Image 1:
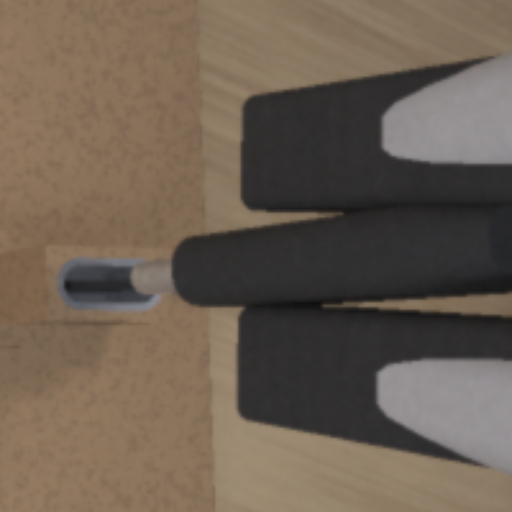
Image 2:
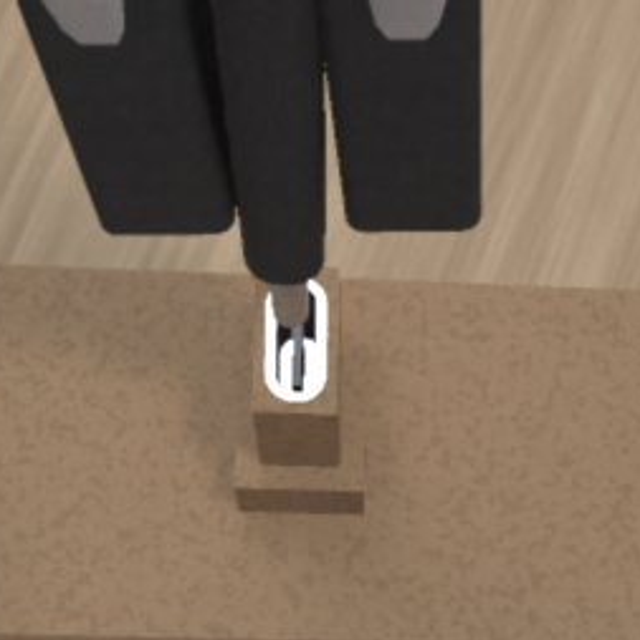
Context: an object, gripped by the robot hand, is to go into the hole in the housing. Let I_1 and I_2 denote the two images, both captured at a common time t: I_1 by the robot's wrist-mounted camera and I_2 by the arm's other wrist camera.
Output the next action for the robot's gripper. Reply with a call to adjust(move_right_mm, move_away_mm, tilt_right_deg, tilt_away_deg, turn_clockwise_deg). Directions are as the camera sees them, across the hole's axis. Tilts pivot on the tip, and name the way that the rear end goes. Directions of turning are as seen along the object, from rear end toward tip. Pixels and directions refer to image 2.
adjust(0.0, 0.3, 0, 0, 0)

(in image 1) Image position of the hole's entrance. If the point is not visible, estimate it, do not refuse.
(110, 284)

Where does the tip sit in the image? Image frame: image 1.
(174, 278)

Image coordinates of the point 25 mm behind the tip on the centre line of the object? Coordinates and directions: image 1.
(440, 251)

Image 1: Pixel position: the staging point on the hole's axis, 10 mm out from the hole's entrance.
(188, 277)

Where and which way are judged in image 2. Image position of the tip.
(290, 274)

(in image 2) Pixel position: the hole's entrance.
(296, 338)

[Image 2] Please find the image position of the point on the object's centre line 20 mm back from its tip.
(273, 45)

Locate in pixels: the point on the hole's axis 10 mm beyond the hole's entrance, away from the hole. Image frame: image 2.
(289, 252)

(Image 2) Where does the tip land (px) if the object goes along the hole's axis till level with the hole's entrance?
(296, 342)

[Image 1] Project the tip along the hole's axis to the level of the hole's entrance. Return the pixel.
(113, 284)
